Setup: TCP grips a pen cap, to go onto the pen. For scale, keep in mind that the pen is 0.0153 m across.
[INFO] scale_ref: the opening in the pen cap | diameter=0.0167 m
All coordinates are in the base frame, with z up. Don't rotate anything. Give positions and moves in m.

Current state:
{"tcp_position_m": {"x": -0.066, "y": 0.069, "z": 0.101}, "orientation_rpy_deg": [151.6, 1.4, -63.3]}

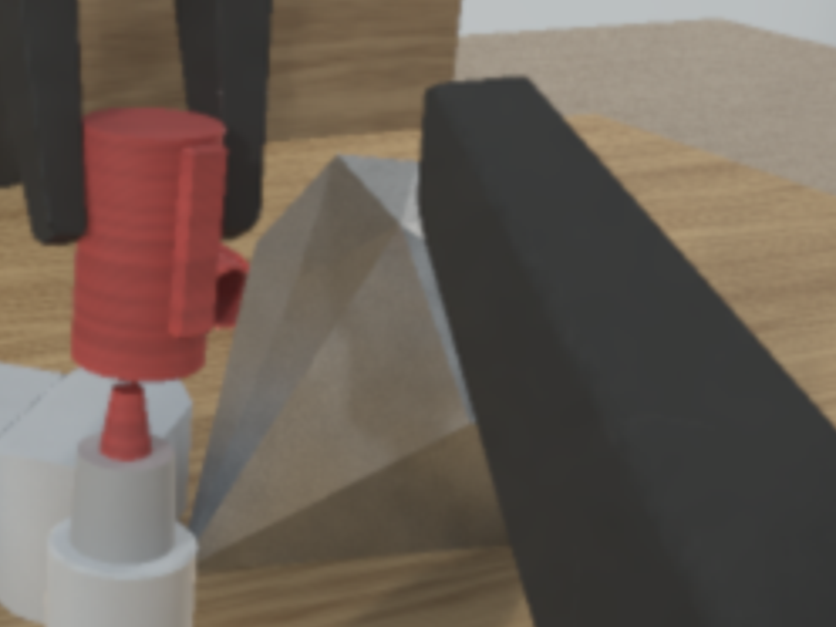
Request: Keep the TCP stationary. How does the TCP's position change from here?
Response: {"x": 0.000, "y": 0.000, "z": 0.000}
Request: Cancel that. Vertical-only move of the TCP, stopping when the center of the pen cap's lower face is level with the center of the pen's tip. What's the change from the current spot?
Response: {"x": 0.000, "y": 0.000, "z": -0.002}
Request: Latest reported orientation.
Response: [151.6, 1.4, -63.3]
